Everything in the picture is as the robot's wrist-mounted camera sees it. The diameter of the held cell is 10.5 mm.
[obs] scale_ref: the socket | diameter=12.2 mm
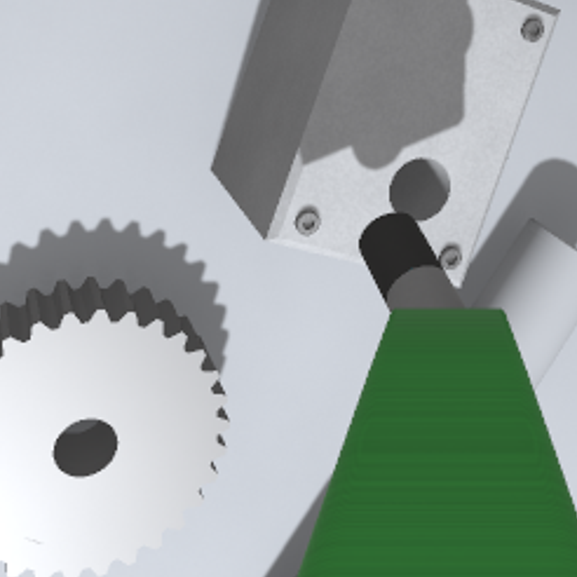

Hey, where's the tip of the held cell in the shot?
[387, 235]
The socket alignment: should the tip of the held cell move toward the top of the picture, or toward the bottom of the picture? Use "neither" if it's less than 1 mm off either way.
up
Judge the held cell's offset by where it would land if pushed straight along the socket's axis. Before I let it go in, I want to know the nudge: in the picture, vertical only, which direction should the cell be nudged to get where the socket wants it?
Up
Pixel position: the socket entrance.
[420, 189]
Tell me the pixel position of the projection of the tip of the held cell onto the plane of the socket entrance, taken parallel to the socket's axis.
[355, 206]
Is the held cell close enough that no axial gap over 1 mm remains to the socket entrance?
no
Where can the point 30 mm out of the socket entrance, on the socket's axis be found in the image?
[491, 243]
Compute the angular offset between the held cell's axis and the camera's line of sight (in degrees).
46°
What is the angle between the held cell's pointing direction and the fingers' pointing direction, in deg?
25°
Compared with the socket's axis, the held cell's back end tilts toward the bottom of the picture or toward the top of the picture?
down
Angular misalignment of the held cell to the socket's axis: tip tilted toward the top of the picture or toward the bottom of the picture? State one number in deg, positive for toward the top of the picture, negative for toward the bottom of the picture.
+21
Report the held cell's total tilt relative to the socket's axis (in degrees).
21°
